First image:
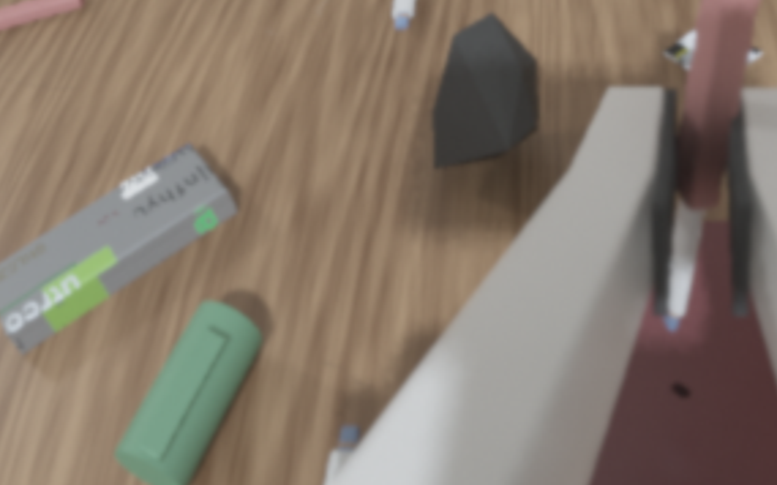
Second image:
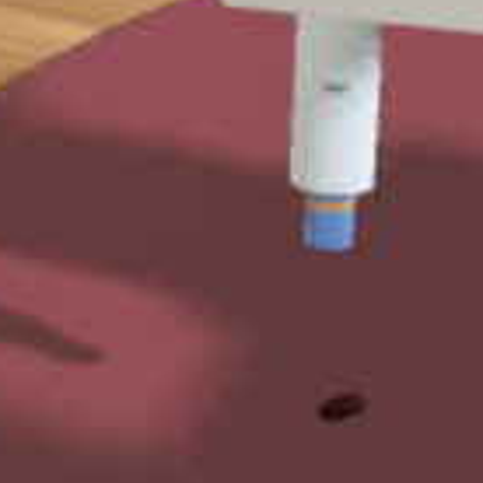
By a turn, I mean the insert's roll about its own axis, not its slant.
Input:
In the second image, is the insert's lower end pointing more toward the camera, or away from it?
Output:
Away
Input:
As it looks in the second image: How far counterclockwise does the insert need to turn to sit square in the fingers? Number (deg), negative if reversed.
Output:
-21
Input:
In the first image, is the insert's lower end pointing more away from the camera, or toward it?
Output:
Away
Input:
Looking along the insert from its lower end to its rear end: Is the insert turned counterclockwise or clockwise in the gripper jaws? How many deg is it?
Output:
Clockwise, 21 degrees
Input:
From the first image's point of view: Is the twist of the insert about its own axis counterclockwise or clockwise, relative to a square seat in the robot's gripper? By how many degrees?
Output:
Counterclockwise, 21 degrees
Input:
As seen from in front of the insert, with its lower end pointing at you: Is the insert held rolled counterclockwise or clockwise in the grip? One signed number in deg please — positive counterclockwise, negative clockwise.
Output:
-21
